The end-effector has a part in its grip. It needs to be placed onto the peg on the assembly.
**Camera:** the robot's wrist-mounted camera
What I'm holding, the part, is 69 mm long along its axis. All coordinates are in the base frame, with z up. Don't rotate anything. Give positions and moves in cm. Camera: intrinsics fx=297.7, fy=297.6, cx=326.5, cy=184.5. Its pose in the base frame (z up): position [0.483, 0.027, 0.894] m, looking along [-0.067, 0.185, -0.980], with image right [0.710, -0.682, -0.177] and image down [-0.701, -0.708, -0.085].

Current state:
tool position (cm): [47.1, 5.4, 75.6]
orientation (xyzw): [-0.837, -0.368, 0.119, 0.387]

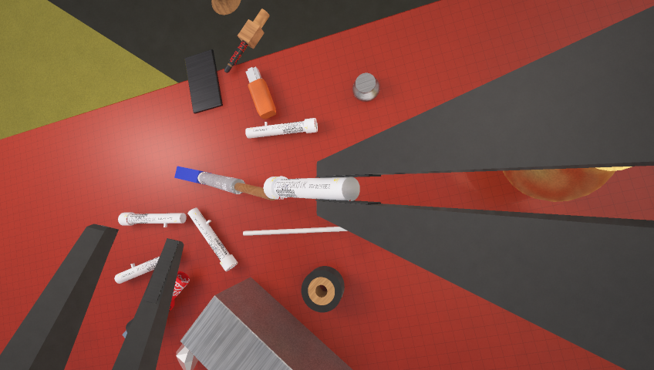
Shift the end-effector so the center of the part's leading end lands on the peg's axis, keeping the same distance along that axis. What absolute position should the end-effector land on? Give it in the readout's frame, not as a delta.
[46.8, 5.1, 75.5]
